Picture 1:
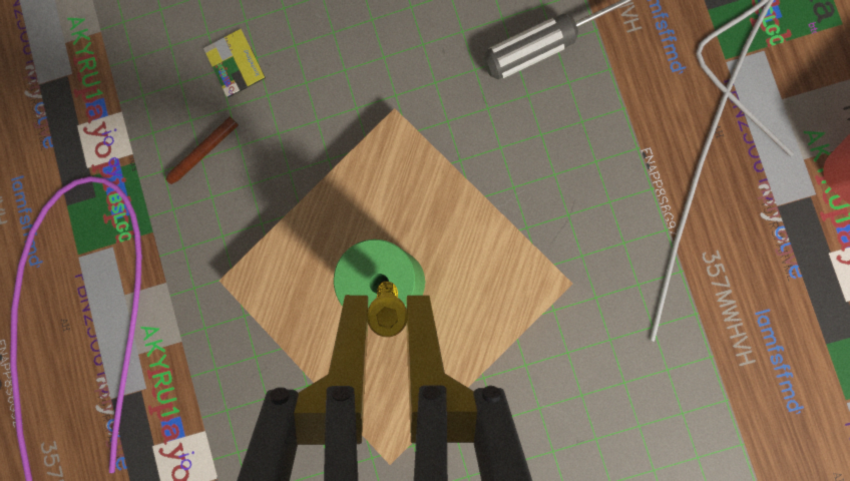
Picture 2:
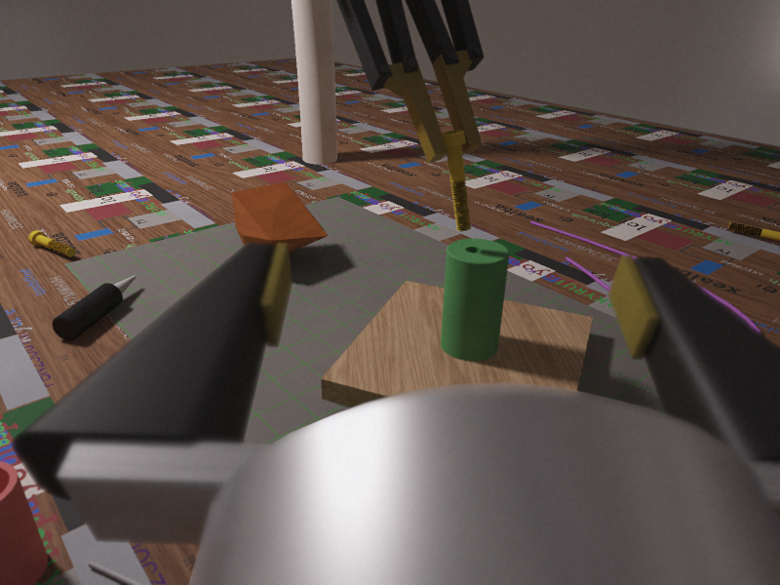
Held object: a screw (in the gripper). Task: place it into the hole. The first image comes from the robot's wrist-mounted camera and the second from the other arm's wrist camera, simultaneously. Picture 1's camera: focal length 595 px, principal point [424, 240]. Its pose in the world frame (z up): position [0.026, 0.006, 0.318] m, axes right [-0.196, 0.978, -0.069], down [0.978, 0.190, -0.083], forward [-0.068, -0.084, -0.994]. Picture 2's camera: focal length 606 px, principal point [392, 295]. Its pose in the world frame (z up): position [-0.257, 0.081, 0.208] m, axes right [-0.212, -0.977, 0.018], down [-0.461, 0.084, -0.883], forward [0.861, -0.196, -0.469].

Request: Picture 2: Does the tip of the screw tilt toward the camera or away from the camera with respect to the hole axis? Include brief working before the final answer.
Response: If it were straight, the screw would be seen about 69° from end-on
It's seen about 73° from end-on
Its tail end leans 73 - 69 = 4° away from the camera, so its tip points toward the camera
=> Toward
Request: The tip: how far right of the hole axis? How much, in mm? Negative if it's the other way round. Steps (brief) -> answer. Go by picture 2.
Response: Tip at [464, 229], hole at [473, 249]
Gap along the axis ≈ 11.7 mm
Pushed straight in, it lands at [462, 249]
Its miss has a component of 10.5 px left
Scale that way ≈ 1.84 px/mm
Offset = 10.5 / 1.84 = 5.7 mm
=> -5.7
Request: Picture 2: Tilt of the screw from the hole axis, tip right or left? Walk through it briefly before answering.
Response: Tip at [464, 229]
50 mm back along its center line: [452, 135]
If it were straight, that would be at [471, 135]
The difference has a component of 19.2 px left
At about 1.99 px/mm, that's 19.2 / 1.99 = 9.6 mm
Its tail end leans asin(9.6 / 50) = 11° that way, so its tip points right
=> Right
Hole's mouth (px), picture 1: [379, 283]
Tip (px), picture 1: [387, 290]
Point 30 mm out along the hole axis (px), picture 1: [367, 282]
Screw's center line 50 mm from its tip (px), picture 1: [387, 316]
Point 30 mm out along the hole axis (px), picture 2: [477, 197]
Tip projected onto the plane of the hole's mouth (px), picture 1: [391, 290]
